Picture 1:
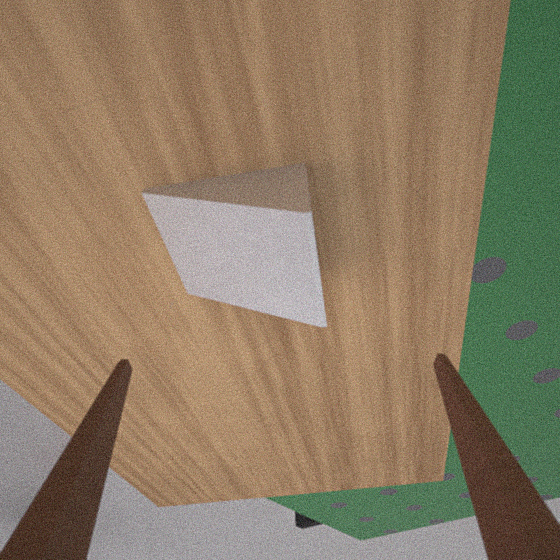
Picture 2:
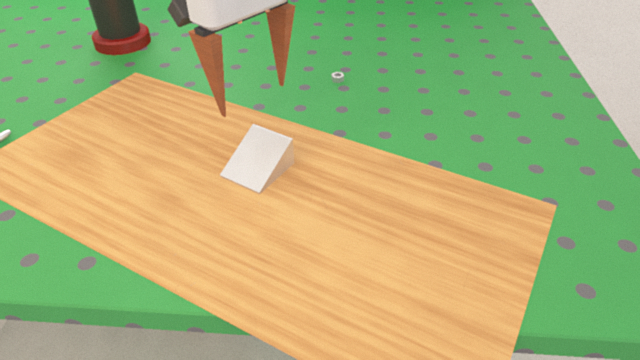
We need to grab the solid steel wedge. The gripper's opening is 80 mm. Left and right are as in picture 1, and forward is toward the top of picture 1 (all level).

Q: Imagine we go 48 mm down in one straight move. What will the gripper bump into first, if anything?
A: Nothing
